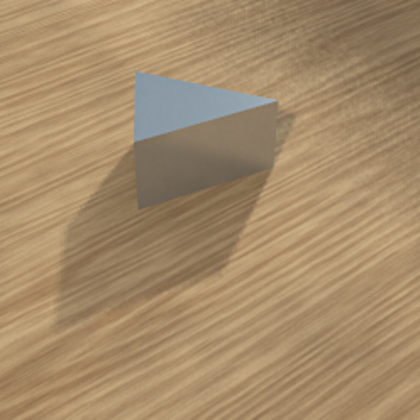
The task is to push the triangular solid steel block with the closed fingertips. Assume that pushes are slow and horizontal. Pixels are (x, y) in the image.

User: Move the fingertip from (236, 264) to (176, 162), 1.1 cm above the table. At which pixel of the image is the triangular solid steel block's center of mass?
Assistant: (183, 137)

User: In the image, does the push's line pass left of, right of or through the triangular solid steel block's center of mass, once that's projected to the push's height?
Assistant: Left of it

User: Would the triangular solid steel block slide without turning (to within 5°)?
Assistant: No
